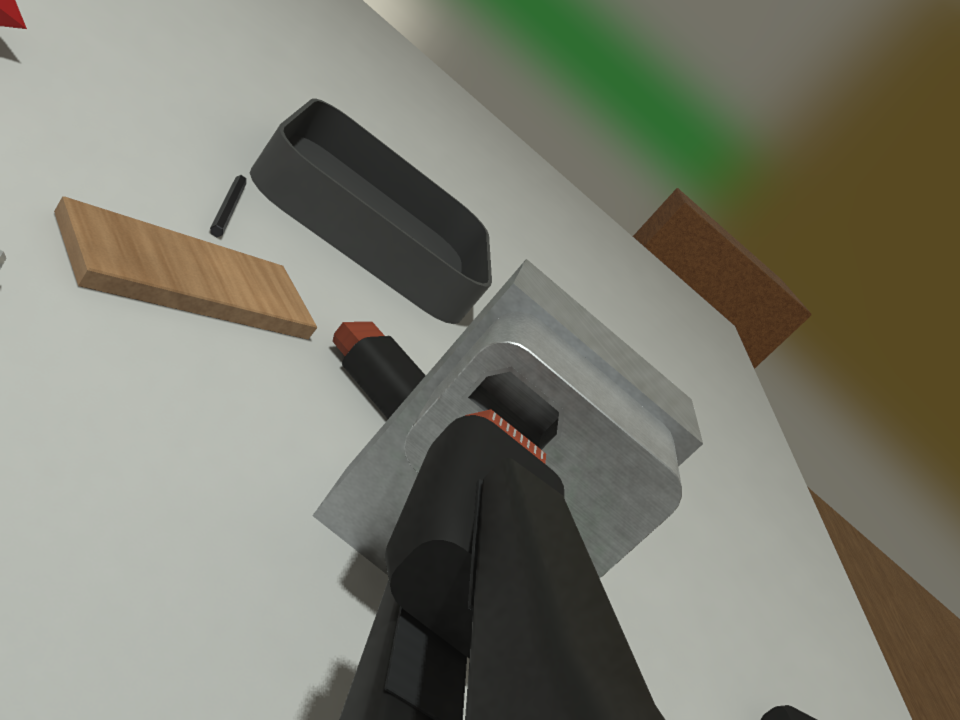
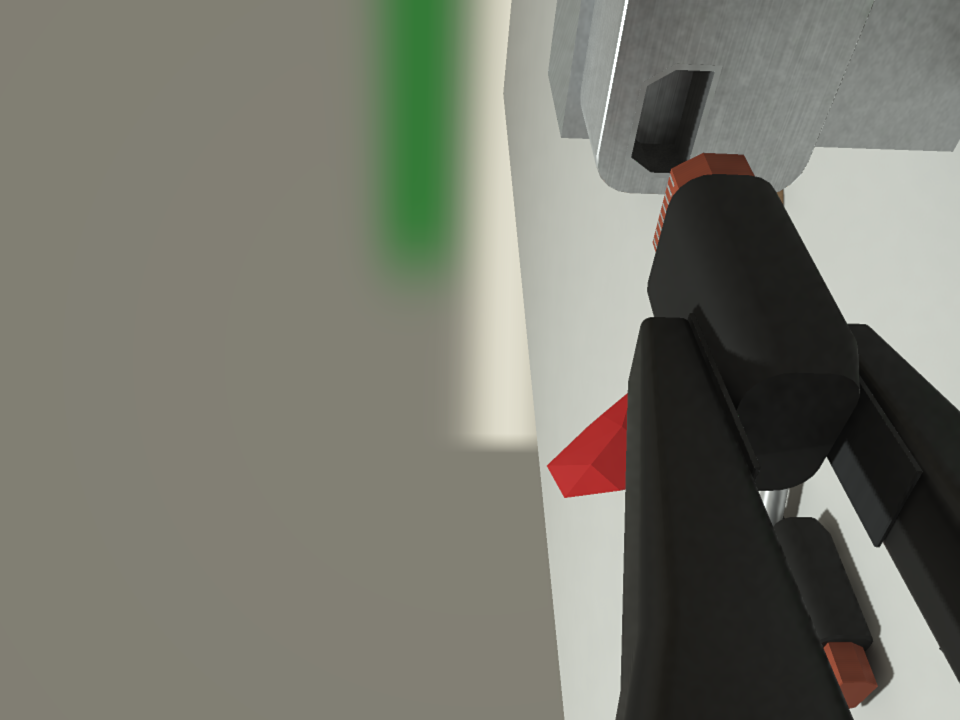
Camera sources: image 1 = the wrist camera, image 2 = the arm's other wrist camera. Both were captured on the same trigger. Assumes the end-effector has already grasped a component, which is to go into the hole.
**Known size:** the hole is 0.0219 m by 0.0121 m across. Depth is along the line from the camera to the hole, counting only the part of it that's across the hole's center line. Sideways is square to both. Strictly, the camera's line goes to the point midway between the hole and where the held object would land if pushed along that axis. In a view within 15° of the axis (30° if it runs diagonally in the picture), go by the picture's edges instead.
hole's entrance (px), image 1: [518, 409]
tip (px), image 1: [501, 449]
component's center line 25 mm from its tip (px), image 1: [487, 511]
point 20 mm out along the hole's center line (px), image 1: [507, 444]
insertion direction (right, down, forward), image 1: [0.16, -0.32, 0.93]
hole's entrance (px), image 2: [669, 123]
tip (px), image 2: [693, 207]
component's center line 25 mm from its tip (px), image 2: [729, 299]
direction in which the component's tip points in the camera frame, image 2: [-0.02, -0.70, 0.72]
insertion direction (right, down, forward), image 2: [-0.03, -0.72, 0.69]
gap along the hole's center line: 26.0 mm
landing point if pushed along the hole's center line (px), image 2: [663, 130]
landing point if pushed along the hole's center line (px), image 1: [516, 403]

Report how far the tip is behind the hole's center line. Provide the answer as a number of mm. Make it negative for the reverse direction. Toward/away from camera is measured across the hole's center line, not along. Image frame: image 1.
-1.3

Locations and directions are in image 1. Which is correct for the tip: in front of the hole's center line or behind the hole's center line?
in front

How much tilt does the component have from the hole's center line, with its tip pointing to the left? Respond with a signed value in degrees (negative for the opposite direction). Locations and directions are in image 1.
2

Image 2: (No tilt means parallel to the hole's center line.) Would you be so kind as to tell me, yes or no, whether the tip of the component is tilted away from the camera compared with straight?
Yes

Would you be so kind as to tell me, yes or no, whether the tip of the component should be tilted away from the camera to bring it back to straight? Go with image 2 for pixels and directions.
No

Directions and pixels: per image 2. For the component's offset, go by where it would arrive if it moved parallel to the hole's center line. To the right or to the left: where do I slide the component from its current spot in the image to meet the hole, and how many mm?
To the right, 1.4 mm

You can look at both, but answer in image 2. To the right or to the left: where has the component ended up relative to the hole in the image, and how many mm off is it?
To the left, 1.4 mm
